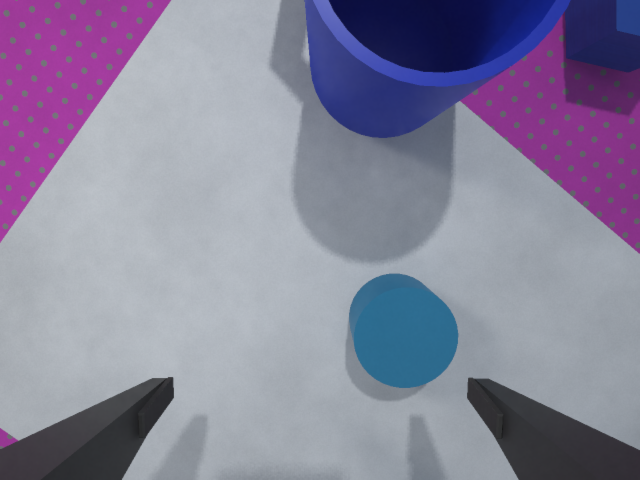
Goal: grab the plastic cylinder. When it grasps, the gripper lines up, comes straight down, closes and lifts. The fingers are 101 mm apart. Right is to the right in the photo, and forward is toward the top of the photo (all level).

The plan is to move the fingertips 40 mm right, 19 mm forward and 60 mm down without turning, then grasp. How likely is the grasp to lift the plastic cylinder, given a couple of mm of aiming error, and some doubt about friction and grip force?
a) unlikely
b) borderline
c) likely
b
